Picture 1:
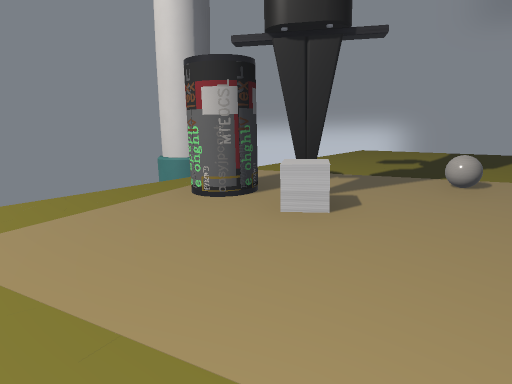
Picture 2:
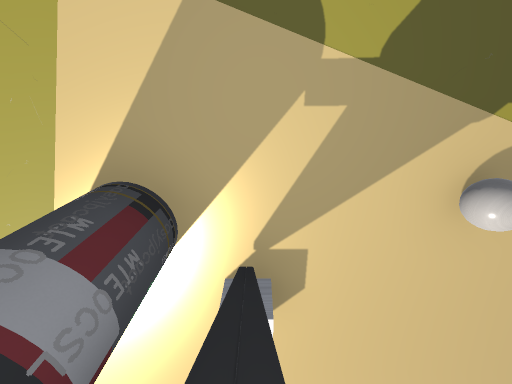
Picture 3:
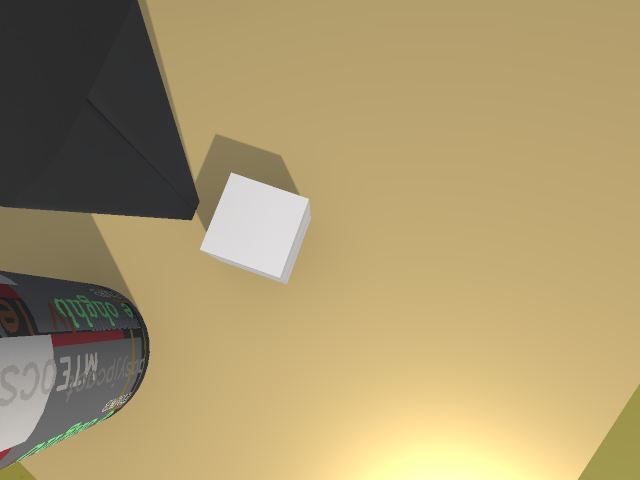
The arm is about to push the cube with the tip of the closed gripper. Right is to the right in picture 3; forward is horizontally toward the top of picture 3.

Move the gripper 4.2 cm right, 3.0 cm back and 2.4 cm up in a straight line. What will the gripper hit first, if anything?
The cube
